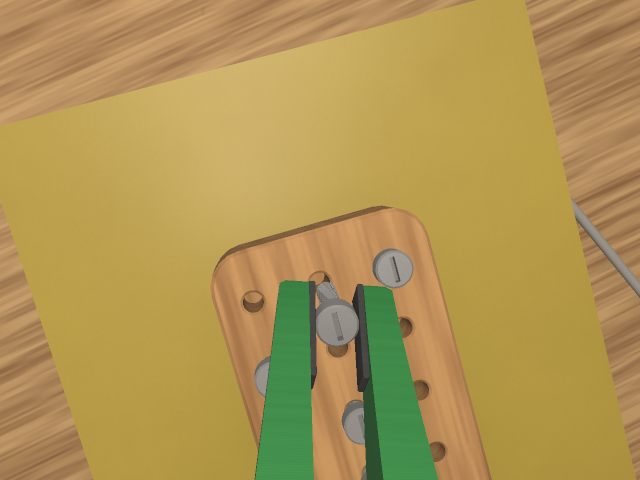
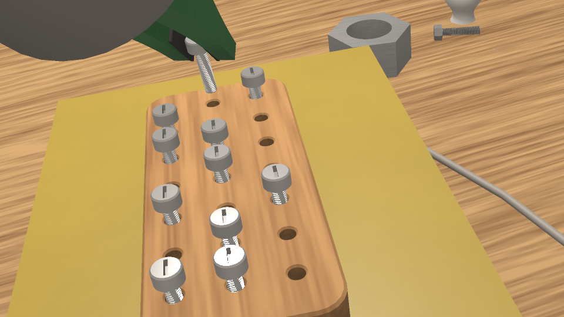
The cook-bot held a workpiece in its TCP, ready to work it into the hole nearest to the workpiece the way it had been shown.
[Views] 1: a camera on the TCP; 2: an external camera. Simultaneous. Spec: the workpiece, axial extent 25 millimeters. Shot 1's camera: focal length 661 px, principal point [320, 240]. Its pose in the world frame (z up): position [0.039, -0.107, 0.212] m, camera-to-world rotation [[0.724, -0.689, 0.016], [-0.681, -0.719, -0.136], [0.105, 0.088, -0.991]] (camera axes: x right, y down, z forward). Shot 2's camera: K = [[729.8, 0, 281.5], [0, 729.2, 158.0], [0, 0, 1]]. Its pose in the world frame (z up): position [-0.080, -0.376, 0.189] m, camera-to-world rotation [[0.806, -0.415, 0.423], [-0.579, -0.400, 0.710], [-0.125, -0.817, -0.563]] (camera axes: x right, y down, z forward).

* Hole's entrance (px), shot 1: [320, 283]
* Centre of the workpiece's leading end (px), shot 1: [326, 290]
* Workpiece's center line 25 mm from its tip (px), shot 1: [337, 326]
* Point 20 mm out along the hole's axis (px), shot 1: [329, 296]
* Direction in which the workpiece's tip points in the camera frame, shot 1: [-0.09, -0.23, 0.97]
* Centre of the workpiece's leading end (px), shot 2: [211, 89]
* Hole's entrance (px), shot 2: [212, 102]
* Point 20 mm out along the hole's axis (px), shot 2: [203, 59]
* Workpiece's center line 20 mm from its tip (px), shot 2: [199, 48]
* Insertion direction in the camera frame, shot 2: [0.13, 0.82, 0.56]
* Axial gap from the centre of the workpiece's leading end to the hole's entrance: 7 mm
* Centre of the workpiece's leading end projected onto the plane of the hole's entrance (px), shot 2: [214, 104]
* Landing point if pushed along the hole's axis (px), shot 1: [323, 286]

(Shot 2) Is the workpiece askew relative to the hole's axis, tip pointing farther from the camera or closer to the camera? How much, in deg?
Farther, 7°

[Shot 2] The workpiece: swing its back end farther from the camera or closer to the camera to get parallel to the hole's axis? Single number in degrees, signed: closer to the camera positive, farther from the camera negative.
-7

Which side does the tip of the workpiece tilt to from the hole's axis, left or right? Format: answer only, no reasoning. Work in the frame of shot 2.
Right

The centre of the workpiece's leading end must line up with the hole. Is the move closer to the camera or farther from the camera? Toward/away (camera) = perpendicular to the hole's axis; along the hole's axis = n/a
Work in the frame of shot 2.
Farther

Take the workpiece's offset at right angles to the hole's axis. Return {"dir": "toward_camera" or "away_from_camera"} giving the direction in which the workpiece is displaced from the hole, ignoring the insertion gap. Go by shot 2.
{"dir": "toward_camera"}

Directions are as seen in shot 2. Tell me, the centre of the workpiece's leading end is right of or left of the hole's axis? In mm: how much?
0 mm
